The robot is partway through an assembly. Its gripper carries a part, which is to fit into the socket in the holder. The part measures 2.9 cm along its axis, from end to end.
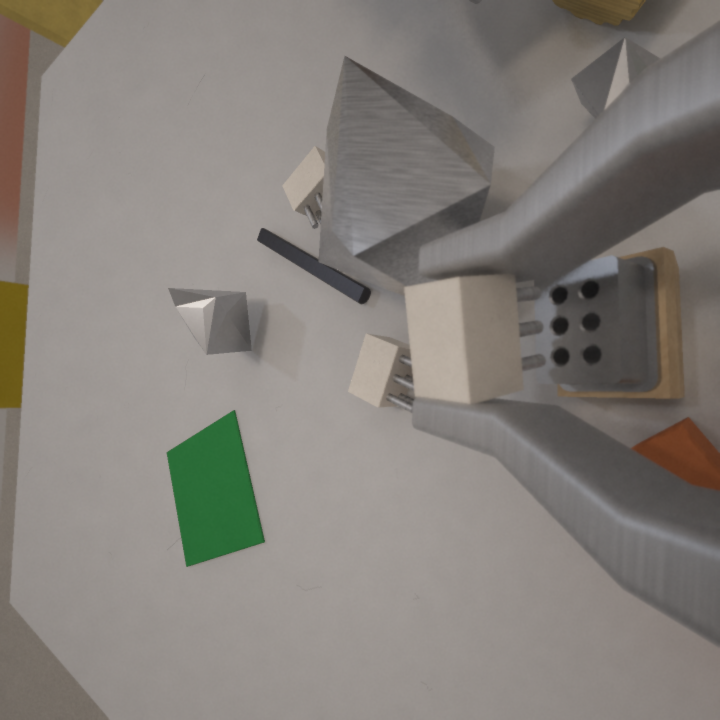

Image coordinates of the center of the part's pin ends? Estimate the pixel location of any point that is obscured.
(523, 327)

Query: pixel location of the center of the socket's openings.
(573, 323)

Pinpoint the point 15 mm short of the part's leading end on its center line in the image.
(480, 334)

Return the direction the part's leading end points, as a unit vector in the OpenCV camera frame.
[0.84, -0.14, 0.53]

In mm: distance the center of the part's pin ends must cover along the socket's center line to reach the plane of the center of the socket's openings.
12.7 mm

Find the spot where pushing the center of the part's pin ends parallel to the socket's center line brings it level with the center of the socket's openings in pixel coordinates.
(554, 331)

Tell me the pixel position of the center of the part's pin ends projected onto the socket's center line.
(543, 319)

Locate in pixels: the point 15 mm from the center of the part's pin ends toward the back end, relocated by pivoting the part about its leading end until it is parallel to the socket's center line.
(481, 322)

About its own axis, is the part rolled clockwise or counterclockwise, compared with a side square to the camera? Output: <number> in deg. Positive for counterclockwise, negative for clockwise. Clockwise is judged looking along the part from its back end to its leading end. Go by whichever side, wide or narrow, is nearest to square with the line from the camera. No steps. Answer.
-6

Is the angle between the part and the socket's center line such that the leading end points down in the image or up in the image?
up

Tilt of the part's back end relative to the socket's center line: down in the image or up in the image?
down

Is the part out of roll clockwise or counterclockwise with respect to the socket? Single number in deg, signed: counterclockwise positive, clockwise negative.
-4

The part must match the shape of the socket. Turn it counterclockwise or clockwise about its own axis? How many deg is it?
4° counterclockwise

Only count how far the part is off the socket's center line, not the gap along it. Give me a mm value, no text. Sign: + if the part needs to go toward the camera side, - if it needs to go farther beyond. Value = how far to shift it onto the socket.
5.0

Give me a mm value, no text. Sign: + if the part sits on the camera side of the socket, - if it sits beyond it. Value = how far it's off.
-5.0

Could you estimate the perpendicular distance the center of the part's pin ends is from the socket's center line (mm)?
5.6
